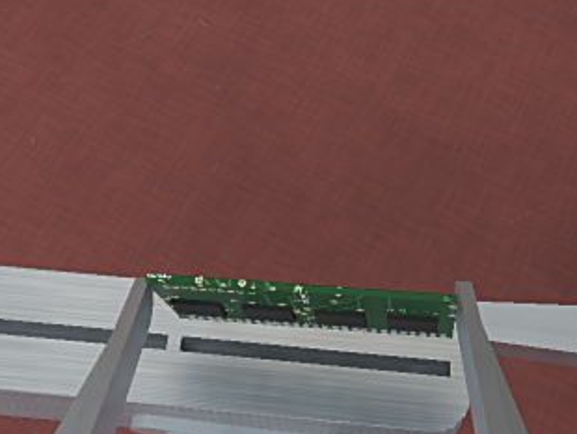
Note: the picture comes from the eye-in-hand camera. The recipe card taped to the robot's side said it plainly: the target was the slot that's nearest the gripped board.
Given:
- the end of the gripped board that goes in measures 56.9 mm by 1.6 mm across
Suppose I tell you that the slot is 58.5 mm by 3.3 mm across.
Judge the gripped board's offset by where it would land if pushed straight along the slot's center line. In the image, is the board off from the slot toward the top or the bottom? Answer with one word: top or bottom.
top
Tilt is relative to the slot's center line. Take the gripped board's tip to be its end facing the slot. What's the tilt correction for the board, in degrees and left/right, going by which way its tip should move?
4° left
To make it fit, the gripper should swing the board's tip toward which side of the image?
Left
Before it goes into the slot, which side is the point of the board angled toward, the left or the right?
It's angled toward the right.
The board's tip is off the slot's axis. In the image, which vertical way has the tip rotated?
Up
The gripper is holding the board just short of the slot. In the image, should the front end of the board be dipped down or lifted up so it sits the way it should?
down
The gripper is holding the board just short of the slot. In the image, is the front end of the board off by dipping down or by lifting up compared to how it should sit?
up
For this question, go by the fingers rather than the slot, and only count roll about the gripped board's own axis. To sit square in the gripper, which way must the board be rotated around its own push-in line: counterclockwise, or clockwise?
It must be rotated counterclockwise, by 4 degrees.
